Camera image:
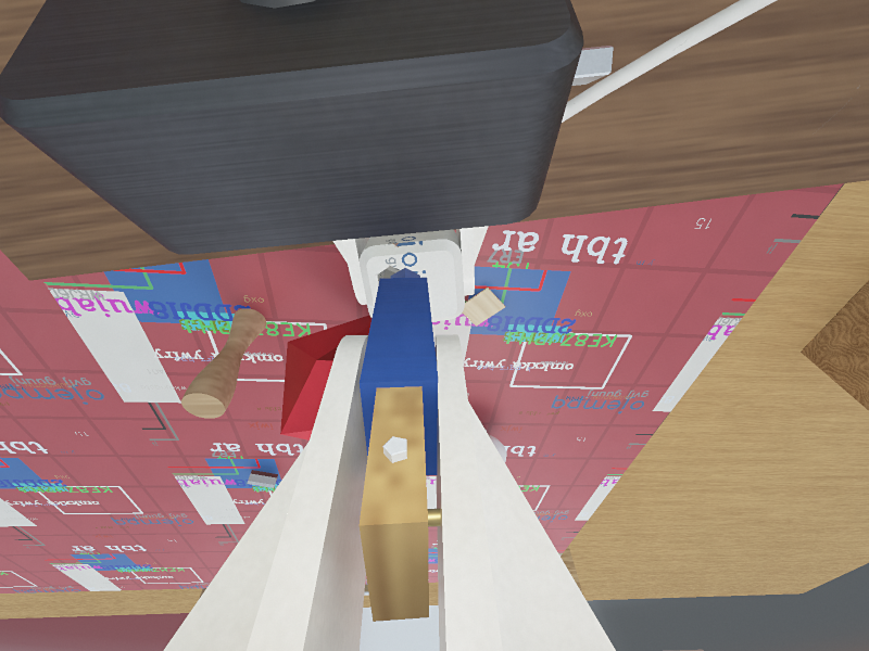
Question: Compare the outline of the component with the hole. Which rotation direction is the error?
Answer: Clockwise

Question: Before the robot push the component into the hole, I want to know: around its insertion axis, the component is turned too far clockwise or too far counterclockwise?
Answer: Too far clockwise

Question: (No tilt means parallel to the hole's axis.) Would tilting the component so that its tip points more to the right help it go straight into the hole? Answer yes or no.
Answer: yes

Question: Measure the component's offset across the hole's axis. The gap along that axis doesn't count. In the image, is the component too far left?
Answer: No

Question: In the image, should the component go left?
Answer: Yes

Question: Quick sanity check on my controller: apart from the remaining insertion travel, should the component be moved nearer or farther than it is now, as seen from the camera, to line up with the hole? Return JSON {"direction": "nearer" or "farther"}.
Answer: {"direction": "farther"}

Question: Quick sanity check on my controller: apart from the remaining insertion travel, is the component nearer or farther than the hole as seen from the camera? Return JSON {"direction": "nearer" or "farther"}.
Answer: {"direction": "nearer"}

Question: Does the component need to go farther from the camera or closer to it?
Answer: Farther from the camera, by 5 mm.
